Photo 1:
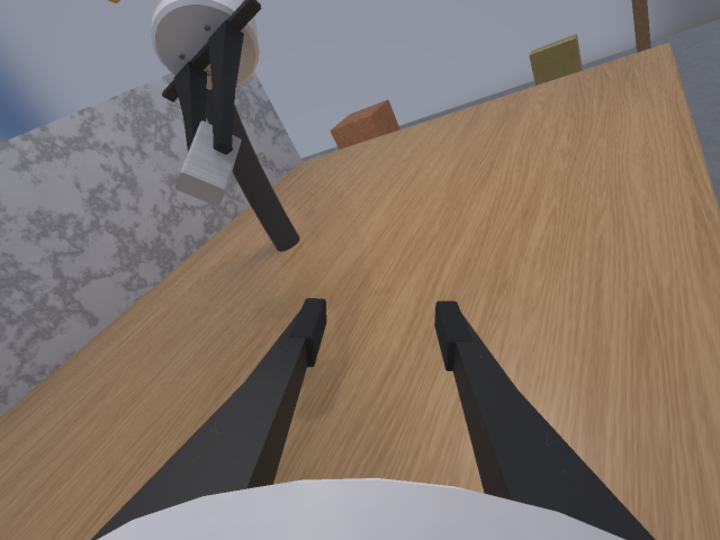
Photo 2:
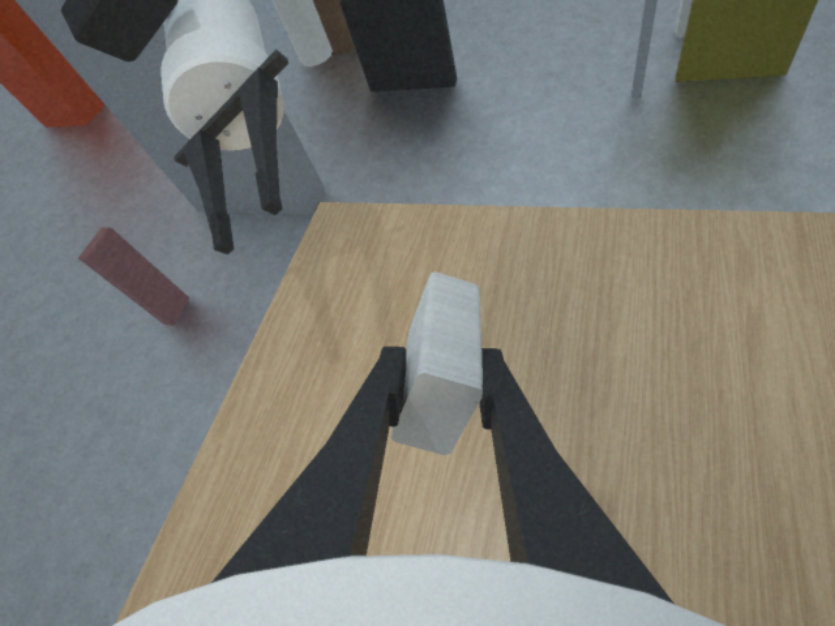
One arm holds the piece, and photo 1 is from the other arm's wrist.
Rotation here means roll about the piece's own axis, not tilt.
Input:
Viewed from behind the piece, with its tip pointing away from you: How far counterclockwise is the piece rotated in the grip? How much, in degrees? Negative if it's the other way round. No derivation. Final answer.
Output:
-18
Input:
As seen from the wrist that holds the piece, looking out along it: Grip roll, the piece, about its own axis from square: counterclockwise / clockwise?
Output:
clockwise
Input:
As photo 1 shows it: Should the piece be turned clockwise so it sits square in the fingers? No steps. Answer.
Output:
yes
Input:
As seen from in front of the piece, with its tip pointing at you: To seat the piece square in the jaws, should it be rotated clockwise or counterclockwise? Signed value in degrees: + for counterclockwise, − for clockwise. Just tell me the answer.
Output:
-18
